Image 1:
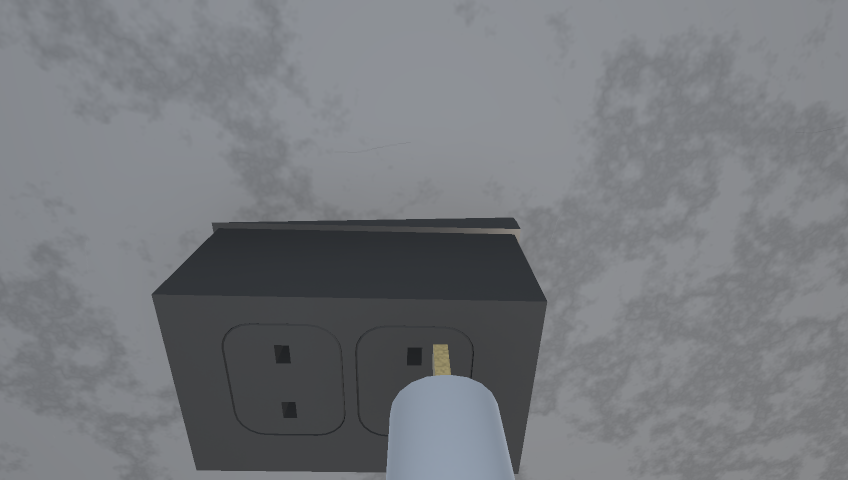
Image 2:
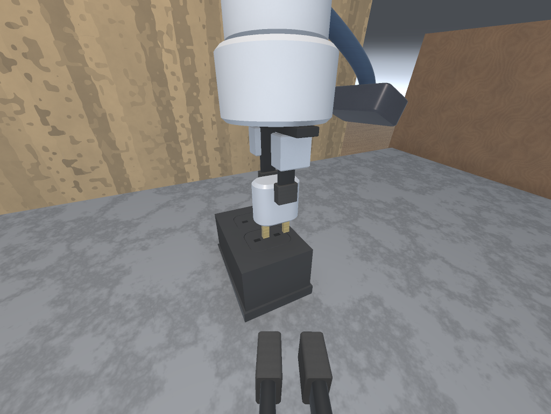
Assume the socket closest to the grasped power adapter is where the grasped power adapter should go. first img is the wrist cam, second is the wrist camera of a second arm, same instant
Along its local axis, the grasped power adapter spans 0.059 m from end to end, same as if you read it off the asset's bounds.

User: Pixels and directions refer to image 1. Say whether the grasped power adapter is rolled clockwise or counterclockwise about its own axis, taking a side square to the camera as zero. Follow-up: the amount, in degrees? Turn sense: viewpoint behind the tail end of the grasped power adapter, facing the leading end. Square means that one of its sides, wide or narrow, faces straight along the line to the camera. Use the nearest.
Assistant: 6 deg clockwise
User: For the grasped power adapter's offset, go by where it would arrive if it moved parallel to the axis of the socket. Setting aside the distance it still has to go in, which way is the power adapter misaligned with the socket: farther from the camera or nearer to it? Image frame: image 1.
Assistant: Nearer
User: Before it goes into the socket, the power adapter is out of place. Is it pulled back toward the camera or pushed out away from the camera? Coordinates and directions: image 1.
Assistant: Pulled back
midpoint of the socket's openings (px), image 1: [413, 385]
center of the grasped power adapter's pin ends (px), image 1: [438, 383]
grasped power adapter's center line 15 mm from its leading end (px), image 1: [441, 423]
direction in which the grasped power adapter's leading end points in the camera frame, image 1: [-0.01, -0.41, 0.91]
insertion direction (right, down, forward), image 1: [-0.01, -0.41, 0.91]
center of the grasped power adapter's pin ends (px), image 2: [275, 234]
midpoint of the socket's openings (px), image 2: [267, 237]
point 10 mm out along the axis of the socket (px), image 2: [267, 229]
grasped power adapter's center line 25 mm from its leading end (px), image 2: [275, 212]
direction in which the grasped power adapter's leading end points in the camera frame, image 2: [0.00, 0.89, 0.45]
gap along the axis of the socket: 6.1 mm
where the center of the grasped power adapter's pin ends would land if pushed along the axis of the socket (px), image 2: [275, 239]
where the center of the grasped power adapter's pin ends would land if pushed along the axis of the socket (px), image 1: [437, 368]
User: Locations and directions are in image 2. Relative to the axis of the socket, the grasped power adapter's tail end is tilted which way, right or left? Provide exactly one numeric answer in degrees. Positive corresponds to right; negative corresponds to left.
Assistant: 0
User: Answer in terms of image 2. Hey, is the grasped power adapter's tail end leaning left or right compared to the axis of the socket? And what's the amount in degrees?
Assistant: 0 deg
